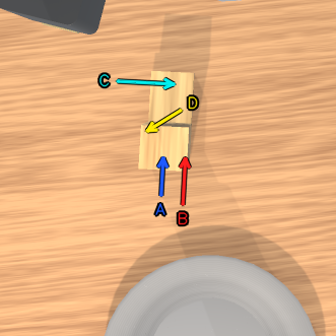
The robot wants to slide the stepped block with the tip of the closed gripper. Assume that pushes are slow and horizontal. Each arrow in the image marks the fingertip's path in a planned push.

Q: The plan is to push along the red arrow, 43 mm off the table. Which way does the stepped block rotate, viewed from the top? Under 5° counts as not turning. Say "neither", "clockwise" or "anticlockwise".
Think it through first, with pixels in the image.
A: The push goes from (182, 204) to (185, 158).
In the image, it goes mostly up.
The center of mass is at (167, 134).
The push's line passes right of the center of mass.
Pushing up, right of the center of mass, turns it counterclockwise.
Answer: anticlockwise
